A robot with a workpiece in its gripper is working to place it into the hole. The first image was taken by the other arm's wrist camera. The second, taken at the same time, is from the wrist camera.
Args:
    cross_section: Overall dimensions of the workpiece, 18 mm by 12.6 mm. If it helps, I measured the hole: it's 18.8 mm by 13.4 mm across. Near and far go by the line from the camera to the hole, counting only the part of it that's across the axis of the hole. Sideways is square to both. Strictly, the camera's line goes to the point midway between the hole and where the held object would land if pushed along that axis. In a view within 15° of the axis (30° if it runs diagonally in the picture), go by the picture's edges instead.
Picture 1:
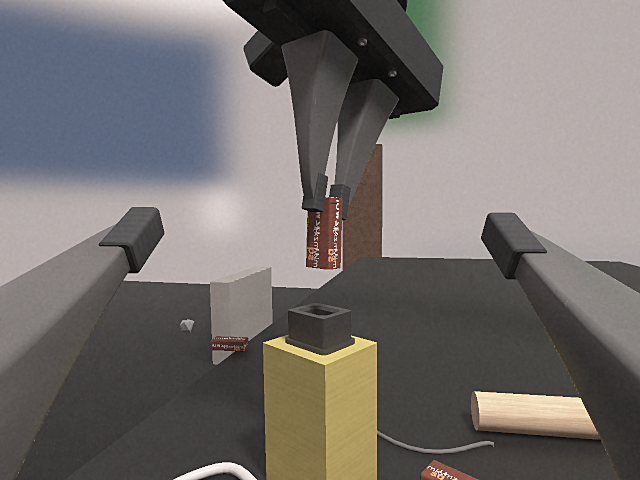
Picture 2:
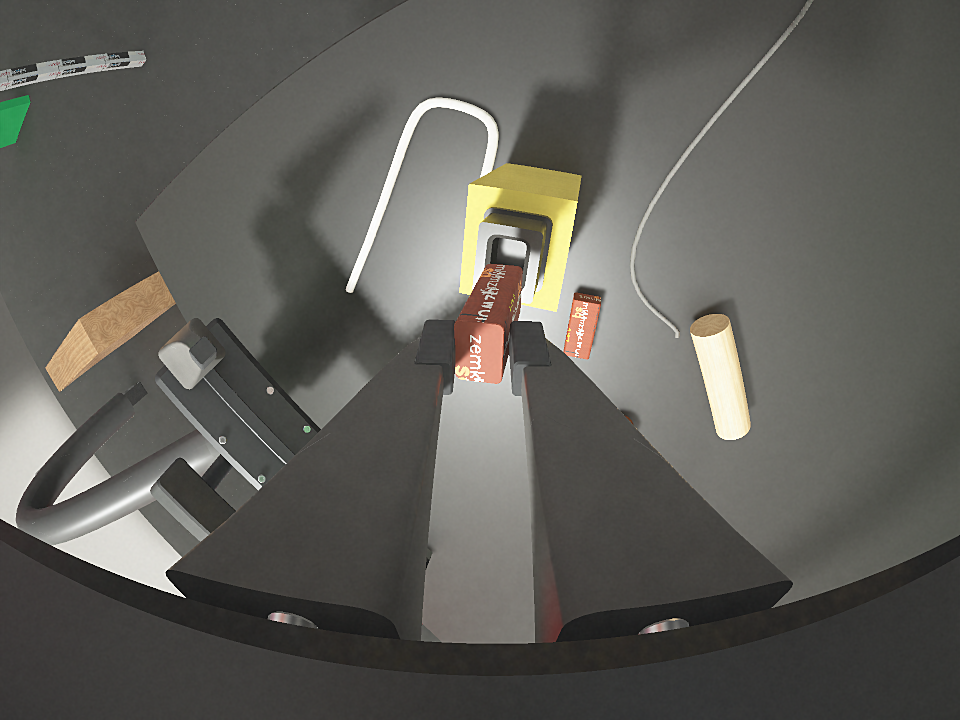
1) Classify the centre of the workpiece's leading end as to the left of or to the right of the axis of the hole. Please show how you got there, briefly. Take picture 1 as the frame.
Tip at [323, 267], hole at [319, 310]
Gap along the axis ≈ 25.0 mm
Pushed straight in, it lands at [323, 309]
Its miss has a component of 4.3 px to the right
Scale that way ≈ 1.69 px/mm
Offset = 4.3 / 1.69 = 2.5 mm
Final answer: Right

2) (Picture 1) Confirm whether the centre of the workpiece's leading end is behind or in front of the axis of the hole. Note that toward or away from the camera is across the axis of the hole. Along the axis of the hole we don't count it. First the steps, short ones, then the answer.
Picture 1: tip at [323, 267], hole at [319, 310]
Picture 2: tip at [503, 289], hole at [506, 263]
Let g be the gap along the axis, d the offset away from picture 1's camera, and s the offset to the right in picture 1
s ≈ 2.6 mm
In picture 1 it looks 24.8 mm out along the axis: 0.97 g + 0.25 d = 24.8
In picture 2 it looks 8.1 mm out along the axis: 0.37 g - 0.84 d + 0.4 s = 8.1
Solving: g = 24.9 mm, d = 2.6 mm
Final answer: Behind

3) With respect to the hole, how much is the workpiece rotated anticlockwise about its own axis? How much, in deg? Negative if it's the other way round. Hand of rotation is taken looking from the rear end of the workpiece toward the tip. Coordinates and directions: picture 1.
+5

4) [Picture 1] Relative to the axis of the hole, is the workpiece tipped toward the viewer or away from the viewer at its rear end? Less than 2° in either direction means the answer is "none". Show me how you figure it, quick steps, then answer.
If it were straight, the workpiece would be seen about 82° from end-on
It's seen about 83° from end-on
Its rear end leans 83 - 82 = 1° away from the viewer, so its tip points toward the viewer
Final answer: none
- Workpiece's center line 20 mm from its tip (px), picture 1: [324, 233]
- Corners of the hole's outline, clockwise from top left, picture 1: [300, 309], [315, 305], [338, 310], [323, 315]
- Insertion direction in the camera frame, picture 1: [0.01, 1.00, 0.09]
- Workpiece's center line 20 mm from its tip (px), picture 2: [492, 316]
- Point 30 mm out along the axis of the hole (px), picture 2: [489, 293]
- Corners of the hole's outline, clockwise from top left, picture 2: [492, 237], [526, 243], [520, 288], [487, 282]
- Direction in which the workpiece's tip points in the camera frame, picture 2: [0.20, -0.53, 0.82]
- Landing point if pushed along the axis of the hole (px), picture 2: [515, 265]

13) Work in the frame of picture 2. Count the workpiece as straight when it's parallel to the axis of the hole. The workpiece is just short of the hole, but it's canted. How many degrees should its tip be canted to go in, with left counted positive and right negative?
-3°
